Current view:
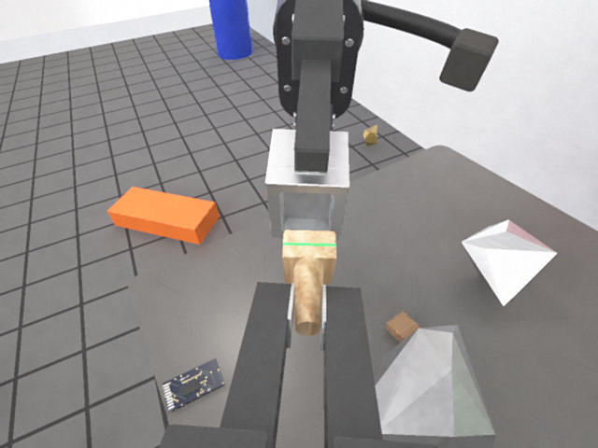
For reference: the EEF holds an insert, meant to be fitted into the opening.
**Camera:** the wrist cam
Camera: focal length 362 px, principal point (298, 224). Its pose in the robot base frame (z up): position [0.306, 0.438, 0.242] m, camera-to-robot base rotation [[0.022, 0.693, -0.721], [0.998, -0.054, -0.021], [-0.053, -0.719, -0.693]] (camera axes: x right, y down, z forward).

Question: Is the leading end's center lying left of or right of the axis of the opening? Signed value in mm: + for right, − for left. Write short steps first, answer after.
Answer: Leading end at (309, 245), opening at (306, 215)
Gap along the axis ≈ 20.7 mm
Pushed straight in, it lands at (310, 206)
Its miss has a component of 4.1 px right
Scale that way ≈ 2.14 px/mm
Offset = 4.1 / 2.14 = 1.9 mm
=> +1.9

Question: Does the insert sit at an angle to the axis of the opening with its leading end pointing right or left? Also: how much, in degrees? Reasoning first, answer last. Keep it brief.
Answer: Leading end at (309, 245)
30 mm back along its center line: (307, 315)
If it were straight, that would be at (305, 313)
The difference has a component of 2.3 px right
At about 2.61 px/mm, that's 2.3 / 2.61 = 0.9 mm
Its rear end leans asin(0.9 / 30) = 2° that way, so its leading end points left
=> Left, 2°

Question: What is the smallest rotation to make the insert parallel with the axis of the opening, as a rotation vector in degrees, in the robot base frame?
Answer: [-1, -5, -1]

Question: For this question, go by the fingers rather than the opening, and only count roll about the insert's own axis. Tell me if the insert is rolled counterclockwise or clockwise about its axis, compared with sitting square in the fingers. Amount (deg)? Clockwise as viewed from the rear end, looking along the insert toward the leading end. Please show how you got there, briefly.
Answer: Across its leading end, its midline runs from (286, 245) to (331, 246)
Square in the fingers, that would run from (286, 245) to (331, 246)
So it's rolled about 0°
=> 0°

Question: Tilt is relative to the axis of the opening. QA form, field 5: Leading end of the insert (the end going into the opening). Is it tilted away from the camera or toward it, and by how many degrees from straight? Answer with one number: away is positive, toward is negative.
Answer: -5°

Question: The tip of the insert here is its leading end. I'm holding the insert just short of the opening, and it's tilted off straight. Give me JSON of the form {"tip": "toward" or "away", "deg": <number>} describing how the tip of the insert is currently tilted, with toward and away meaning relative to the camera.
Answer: {"tip": "toward", "deg": 5}

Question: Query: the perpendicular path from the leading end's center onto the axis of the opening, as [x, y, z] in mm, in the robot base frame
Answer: [-1.5, -2.3, -6.3]

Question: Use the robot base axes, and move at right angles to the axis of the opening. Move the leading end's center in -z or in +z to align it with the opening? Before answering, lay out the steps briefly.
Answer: Move right ≈ -1.9 mm, along [0.08, 0.99, -0.07]
Move away from the camera ≈ 6.6 mm, along [-0.21, -0.06, -0.98]
z: -1.9 × -0.07 + 6.6 × -0.98 = -6.3 mm
=> -z

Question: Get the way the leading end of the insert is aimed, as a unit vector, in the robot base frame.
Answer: [-0.95, 0.06, 0.29]

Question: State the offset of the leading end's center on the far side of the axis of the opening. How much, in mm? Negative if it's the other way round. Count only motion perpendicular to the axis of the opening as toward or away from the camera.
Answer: -6.6

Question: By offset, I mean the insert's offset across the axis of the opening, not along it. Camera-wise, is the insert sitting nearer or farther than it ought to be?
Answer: nearer
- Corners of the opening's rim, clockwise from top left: (281, 193), (332, 195), (328, 233), (283, 231)
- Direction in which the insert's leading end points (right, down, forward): [0.03, -0.88, 0.48]
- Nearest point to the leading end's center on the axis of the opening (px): (304, 253)
